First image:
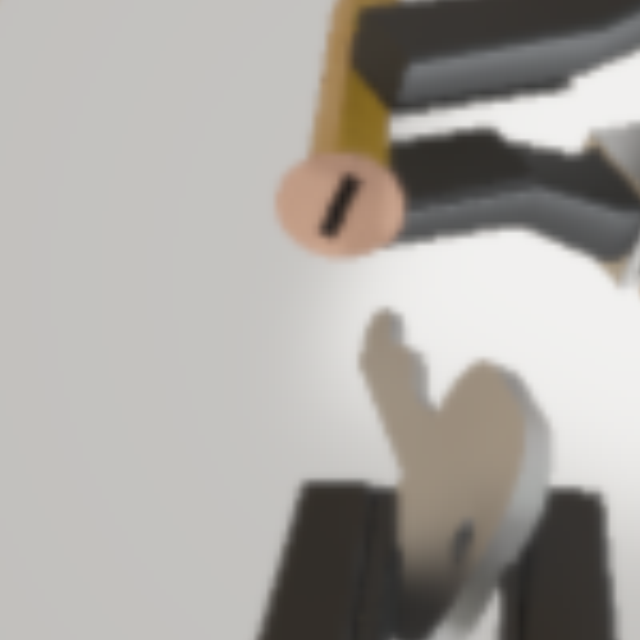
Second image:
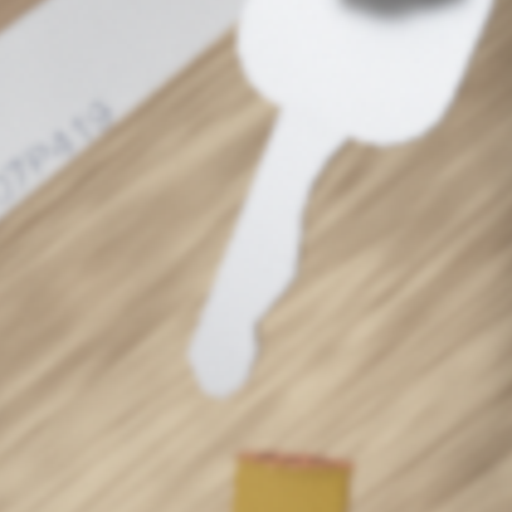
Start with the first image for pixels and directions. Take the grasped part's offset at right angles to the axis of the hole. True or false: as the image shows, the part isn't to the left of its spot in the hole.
True
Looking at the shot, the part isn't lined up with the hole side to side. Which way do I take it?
Left
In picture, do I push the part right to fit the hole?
No
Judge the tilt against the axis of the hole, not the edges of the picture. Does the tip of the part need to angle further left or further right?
Further right
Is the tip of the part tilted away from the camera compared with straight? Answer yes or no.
yes
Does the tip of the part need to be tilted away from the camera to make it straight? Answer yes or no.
no
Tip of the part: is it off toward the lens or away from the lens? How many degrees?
Away from the lens, 16.1°
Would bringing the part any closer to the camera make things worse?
No
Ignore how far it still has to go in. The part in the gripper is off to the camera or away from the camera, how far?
Away from the camera, 10.4 mm.
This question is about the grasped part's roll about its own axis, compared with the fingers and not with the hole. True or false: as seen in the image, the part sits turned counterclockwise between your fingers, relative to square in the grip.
False
